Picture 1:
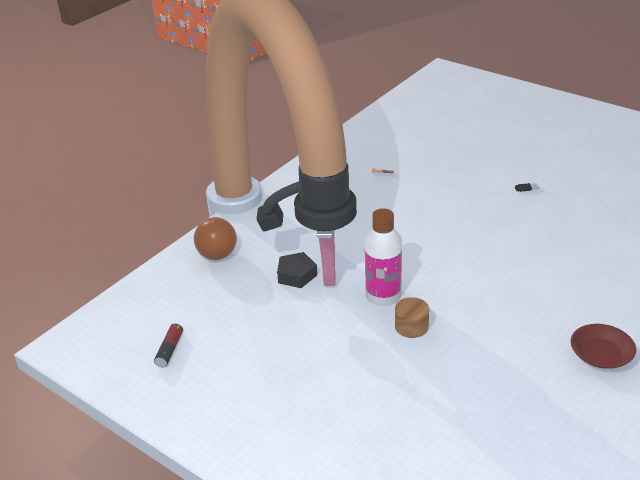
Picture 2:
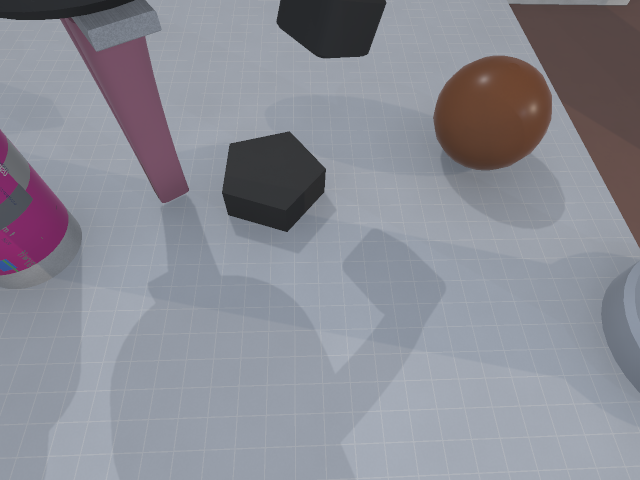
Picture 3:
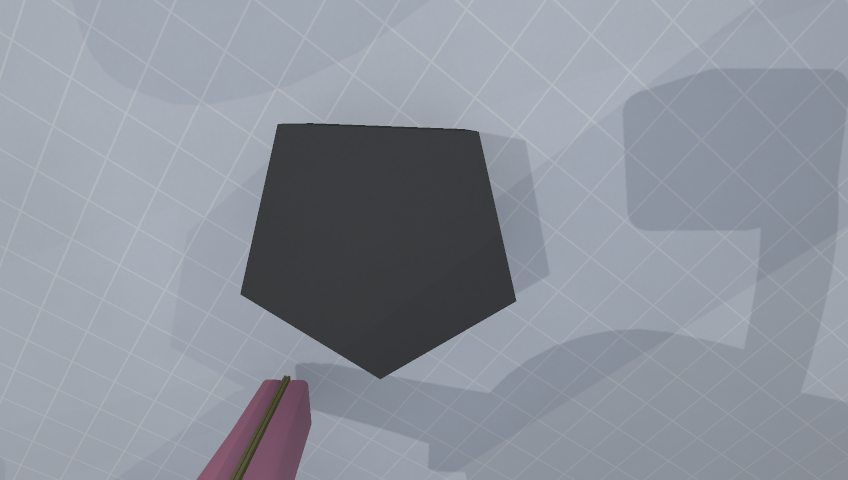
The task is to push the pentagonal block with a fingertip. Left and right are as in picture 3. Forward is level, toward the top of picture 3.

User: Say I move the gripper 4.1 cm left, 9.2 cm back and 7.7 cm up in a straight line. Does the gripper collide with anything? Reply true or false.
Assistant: true
